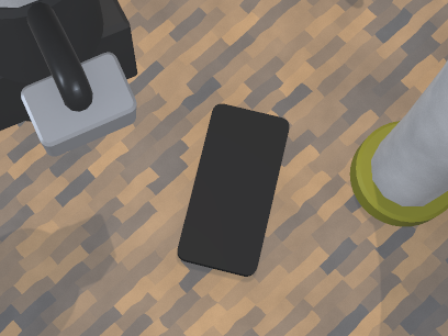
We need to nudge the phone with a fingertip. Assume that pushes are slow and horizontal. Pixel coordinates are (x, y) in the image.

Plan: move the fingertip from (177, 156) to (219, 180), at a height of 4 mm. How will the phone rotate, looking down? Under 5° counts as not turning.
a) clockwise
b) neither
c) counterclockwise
b
